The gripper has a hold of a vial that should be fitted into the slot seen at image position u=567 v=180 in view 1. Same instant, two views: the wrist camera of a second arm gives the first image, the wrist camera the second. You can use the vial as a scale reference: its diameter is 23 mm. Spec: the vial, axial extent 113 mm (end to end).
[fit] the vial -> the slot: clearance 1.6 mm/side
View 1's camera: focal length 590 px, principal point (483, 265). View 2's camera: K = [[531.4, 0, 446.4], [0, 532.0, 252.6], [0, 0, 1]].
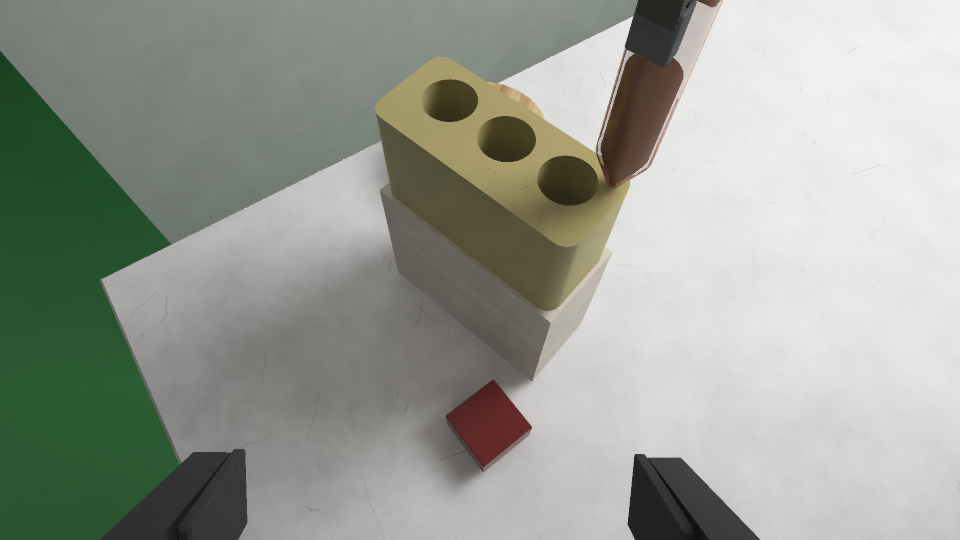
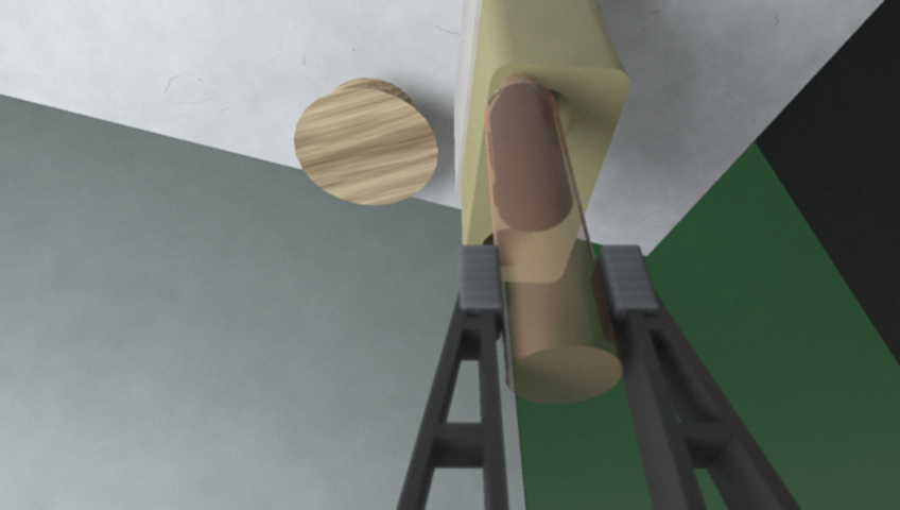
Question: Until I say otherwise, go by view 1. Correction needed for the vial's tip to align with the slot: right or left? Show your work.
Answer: Tip at (613, 183), slot at (567, 180)
Gap along the axis ≈ 0.1 mm
Pushed straight in, it lands at (613, 183)
Its miss has a component of 44.6 px right
Scale that way ≈ 2.36 px/mm
Offset = 44.6 / 2.36 = 18.9 mm
Answer: Left
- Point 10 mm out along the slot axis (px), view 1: (571, 165)
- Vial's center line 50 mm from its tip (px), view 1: (644, 98)
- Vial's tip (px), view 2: (514, 81)
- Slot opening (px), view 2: (539, 121)
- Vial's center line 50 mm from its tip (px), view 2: (530, 175)
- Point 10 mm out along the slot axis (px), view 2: (542, 138)
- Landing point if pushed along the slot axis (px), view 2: (514, 80)
